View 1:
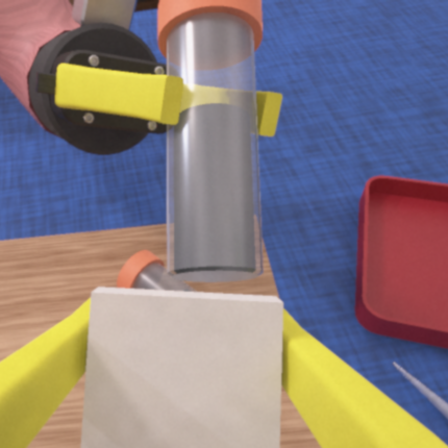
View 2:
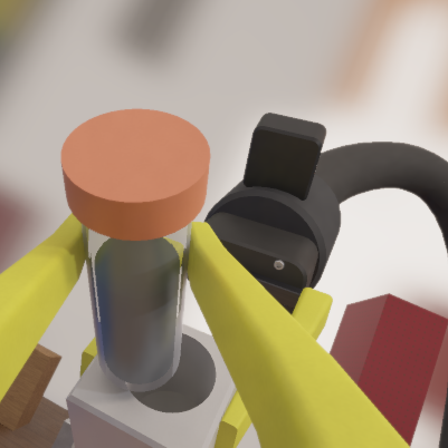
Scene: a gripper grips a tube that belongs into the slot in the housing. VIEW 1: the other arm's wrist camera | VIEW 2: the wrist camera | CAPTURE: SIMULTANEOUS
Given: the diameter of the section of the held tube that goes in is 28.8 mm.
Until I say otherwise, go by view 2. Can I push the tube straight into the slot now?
No. Tilt the tube's tail end 5.6 degrees away from the viewer, pivoting on its tip. Move the tube 11 mm to the right and 2 mm toward the viewer. Then guide it straight in.
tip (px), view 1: (214, 276)
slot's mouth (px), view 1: (178, 292)
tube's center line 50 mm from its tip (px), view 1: (211, 122)
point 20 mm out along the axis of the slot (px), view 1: (181, 226)
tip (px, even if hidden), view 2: (138, 353)
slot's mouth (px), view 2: (169, 368)
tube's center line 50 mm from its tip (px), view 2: (136, 262)
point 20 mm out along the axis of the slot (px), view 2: (170, 333)
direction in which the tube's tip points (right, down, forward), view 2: [0.05, 0.74, 0.67]
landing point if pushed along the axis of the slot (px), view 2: (138, 362)
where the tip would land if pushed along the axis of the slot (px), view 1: (213, 294)
